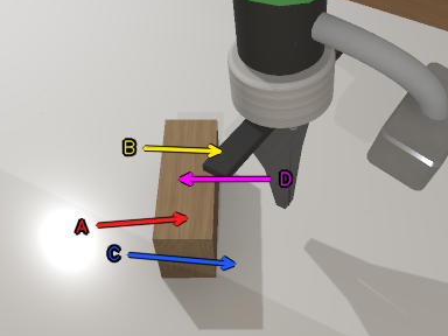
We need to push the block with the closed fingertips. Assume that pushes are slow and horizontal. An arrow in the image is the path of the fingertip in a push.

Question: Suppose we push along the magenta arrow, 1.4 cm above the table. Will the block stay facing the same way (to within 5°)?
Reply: No.
